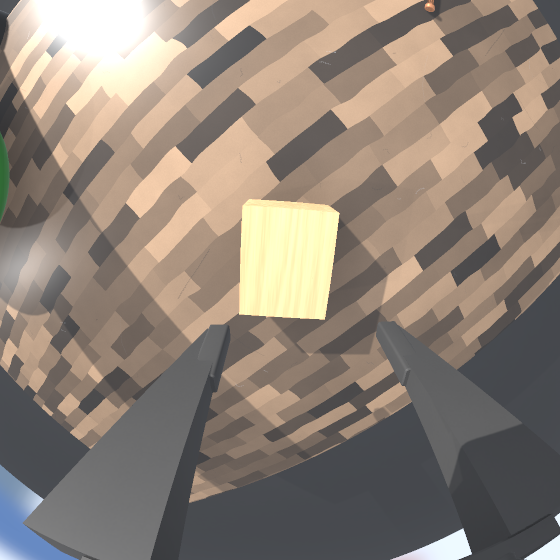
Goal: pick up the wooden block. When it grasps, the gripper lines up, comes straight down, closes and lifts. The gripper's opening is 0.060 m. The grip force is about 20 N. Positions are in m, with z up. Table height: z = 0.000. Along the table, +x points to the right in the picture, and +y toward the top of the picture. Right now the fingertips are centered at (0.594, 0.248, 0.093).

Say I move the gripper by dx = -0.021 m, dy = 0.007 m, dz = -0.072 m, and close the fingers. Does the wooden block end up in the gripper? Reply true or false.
false

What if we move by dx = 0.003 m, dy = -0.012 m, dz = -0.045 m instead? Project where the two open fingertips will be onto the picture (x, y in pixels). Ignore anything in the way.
(248, 309) and (354, 307)

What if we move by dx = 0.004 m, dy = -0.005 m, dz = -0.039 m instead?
(249, 302) and (361, 300)

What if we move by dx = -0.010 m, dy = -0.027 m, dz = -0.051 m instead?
(229, 326) and (328, 325)

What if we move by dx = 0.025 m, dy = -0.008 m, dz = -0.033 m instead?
(288, 312) and (398, 310)

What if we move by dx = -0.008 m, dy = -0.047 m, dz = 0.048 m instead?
(206, 495) and (363, 492)

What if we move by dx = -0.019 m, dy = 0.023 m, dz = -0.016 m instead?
(188, 266) and (328, 265)

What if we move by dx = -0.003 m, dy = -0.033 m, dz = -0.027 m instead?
(237, 357) and (347, 355)
